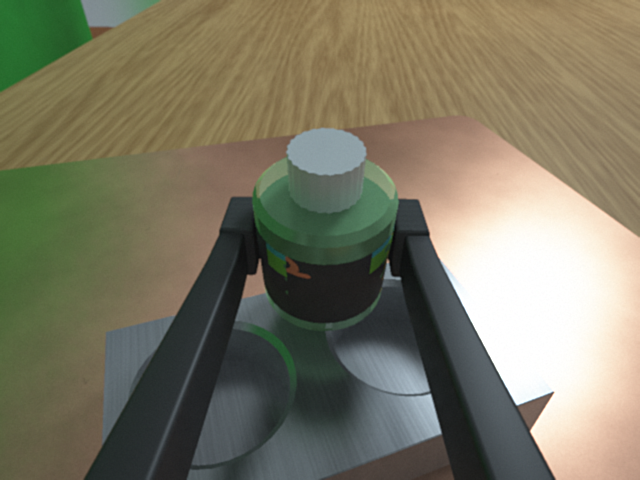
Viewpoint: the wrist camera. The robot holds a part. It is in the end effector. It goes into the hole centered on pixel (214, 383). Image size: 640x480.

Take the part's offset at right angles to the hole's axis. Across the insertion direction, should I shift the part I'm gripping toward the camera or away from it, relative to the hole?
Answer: I should shift it toward the camera.
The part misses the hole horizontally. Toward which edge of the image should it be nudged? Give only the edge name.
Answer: left
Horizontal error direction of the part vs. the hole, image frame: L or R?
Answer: R
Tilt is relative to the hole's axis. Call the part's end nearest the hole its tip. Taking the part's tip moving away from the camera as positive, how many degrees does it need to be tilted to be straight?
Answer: -8°
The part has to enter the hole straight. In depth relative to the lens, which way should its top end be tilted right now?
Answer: Away from the lens
